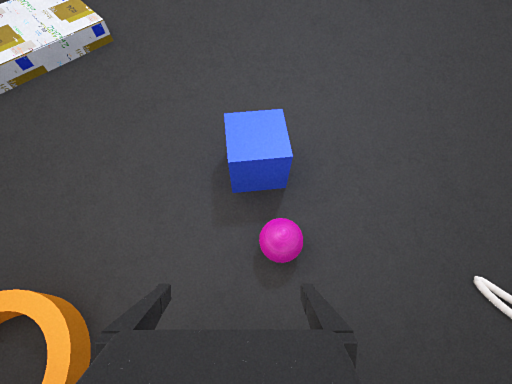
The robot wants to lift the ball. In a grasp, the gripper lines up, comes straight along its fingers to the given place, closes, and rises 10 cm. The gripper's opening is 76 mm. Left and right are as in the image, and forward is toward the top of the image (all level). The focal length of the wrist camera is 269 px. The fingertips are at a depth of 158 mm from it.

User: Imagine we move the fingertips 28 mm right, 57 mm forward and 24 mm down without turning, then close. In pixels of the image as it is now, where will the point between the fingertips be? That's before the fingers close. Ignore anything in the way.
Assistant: (276, 218)

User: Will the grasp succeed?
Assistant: No.

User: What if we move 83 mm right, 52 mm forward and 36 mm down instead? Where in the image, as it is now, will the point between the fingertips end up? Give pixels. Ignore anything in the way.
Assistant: (344, 230)

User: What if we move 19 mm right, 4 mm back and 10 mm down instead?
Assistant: (267, 301)

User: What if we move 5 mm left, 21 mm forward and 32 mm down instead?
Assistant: (233, 267)

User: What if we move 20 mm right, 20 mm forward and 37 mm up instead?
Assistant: (273, 238)

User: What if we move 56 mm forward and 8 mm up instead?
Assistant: (238, 200)

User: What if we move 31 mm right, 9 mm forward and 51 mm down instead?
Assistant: (279, 288)
